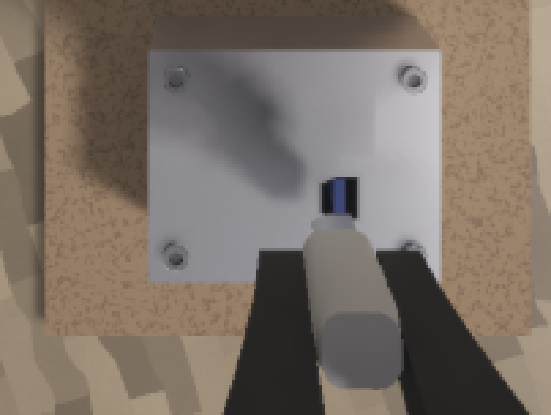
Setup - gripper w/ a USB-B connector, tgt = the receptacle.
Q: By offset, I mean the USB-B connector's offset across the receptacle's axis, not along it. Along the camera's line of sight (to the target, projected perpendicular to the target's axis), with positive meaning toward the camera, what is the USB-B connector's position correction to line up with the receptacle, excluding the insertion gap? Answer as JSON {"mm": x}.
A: {"mm": 1.6}
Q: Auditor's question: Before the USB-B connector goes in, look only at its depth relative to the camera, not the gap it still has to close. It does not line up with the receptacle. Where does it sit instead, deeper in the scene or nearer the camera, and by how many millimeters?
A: Deeper in the scene, 1.6 mm
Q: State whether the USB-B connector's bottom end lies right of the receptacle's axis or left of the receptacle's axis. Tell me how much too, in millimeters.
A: 3.2 mm left
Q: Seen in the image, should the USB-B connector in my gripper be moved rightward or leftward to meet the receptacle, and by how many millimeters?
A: Rightward, 3.2 mm
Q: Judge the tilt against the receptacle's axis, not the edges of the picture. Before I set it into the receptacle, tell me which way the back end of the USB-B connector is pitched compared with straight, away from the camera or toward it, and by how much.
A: Toward the camera by 12°
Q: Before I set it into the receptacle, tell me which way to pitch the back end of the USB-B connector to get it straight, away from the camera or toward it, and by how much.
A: Away from the camera by 12°
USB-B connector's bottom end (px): (331, 237)
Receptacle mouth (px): (339, 198)
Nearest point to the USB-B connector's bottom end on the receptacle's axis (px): (346, 225)
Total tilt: 12°
